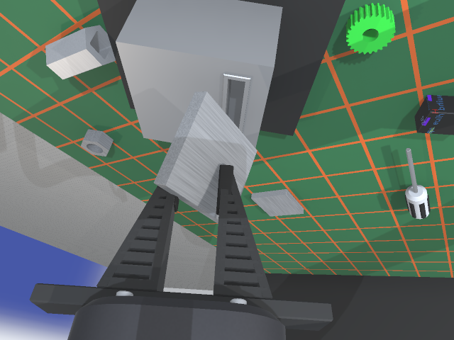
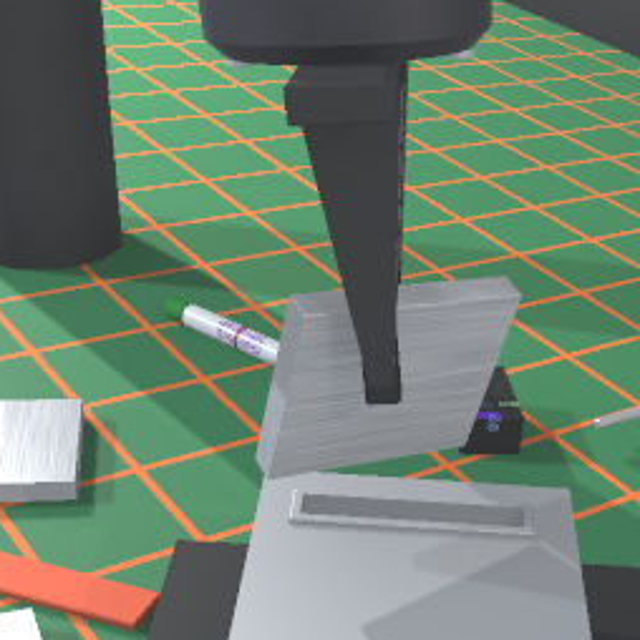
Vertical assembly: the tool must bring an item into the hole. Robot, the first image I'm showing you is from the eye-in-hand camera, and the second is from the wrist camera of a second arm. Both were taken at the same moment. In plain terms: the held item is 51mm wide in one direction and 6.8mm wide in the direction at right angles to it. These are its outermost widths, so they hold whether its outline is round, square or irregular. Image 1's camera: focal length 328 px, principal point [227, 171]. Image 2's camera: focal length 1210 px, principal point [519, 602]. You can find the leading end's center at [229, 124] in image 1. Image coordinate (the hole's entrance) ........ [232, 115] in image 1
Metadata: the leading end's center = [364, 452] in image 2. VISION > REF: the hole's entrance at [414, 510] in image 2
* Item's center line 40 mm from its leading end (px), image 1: [199, 199]
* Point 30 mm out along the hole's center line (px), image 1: [223, 162]
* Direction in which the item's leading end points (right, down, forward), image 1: [0.34, -0.89, 0.30]
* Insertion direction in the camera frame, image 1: [0.17, -0.85, 0.49]
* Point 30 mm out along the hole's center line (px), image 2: [421, 398]
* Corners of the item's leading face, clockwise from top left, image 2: [255, 459], [451, 426], [465, 445], [267, 480]
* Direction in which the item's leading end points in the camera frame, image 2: [-0.31, 0.64, 0.71]
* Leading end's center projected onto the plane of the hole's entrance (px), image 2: [362, 507]
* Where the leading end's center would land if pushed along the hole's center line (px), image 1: [234, 100]

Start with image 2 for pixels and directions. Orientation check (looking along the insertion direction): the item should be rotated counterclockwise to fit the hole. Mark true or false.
False

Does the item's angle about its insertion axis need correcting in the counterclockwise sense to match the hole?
No.

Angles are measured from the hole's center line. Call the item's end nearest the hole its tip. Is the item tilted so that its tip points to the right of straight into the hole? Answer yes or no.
no

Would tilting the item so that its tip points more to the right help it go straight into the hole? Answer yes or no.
yes

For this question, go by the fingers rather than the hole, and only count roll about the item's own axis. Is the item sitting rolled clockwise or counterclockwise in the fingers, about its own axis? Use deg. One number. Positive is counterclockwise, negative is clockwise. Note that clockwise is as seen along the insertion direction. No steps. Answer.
34.0

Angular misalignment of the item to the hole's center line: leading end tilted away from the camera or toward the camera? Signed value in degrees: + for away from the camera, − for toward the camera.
10.1

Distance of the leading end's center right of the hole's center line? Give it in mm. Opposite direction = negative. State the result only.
-12.1

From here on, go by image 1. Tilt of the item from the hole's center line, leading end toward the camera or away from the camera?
Toward

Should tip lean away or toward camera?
away
